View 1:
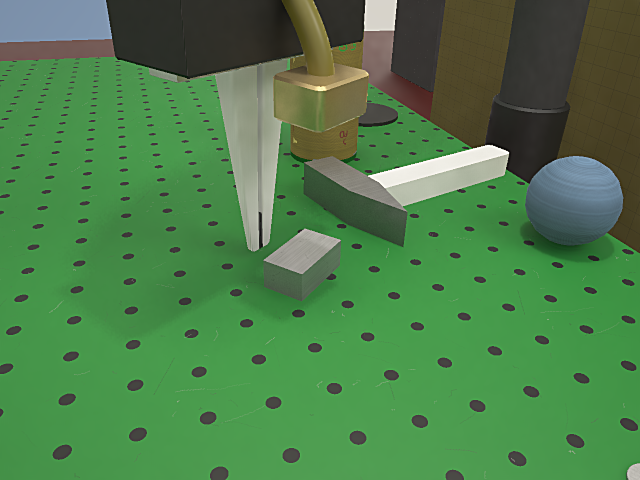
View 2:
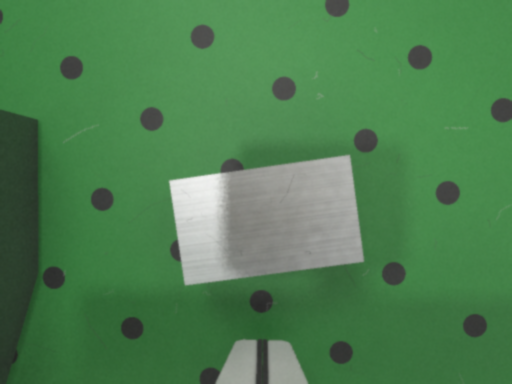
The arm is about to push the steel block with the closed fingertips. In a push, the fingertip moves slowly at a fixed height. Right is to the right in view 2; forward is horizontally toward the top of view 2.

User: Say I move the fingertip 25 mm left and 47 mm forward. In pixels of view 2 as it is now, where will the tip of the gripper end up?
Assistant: [181, 194]

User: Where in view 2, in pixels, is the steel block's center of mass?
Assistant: [266, 216]

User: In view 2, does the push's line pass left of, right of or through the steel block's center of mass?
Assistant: Left of it

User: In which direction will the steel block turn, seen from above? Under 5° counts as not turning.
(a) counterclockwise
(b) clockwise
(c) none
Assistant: b
